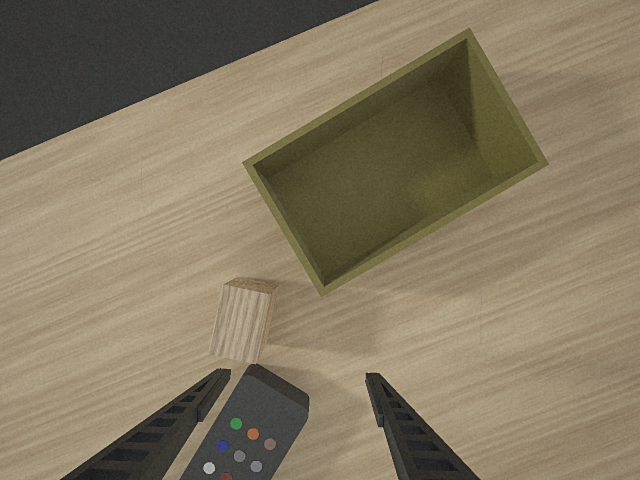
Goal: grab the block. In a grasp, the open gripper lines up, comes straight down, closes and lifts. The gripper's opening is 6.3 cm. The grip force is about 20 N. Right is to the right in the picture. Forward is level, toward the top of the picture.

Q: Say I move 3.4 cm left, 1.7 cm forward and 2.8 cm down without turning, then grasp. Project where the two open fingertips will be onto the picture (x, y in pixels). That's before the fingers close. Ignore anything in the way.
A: [183, 322] and [296, 325]

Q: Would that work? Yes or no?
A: No

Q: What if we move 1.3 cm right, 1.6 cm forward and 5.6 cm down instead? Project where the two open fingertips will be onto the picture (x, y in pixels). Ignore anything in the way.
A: [276, 312] and [375, 315]

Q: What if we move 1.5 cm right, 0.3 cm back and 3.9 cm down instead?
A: [274, 350] and [381, 353]

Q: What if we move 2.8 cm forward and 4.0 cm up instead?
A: [199, 341] and [379, 345]

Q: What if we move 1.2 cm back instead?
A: [231, 398] and [365, 402]
